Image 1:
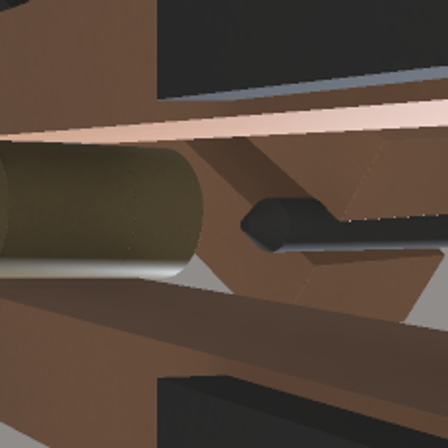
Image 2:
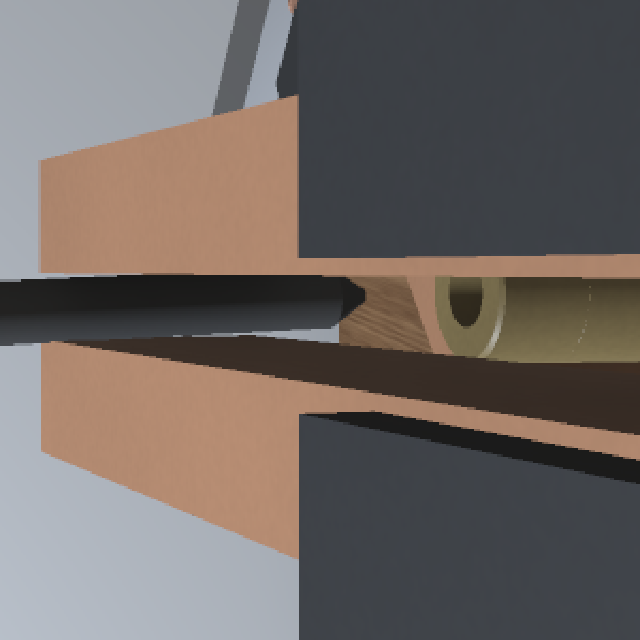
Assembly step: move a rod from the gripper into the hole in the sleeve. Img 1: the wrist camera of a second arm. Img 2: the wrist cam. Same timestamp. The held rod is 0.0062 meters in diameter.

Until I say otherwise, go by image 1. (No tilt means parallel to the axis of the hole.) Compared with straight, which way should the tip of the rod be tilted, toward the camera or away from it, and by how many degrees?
Away from the camera, 5°
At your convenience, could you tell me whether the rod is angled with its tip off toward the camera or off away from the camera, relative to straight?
Toward
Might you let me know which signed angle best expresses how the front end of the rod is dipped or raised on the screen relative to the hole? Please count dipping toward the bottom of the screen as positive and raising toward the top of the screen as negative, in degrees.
+2°
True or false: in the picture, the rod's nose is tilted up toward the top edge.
False
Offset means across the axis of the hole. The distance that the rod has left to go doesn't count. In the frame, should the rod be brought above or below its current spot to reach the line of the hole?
Above
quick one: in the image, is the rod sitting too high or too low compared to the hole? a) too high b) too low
b
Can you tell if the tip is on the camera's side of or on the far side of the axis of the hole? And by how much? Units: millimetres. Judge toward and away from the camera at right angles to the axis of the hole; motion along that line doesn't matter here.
1.2 mm to the camera's side
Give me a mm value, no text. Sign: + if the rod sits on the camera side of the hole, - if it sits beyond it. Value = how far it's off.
1.2
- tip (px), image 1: (244,225)
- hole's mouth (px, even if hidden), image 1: (164,213)
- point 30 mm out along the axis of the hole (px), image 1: (371,219)
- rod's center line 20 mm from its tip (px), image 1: (368,223)
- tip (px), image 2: (362,295)
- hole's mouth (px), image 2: (465,292)
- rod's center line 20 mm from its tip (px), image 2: (175,304)
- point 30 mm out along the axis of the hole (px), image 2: (175,296)
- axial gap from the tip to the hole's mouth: 10.2 mm
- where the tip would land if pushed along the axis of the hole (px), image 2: (458,294)
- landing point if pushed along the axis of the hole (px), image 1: (170,223)
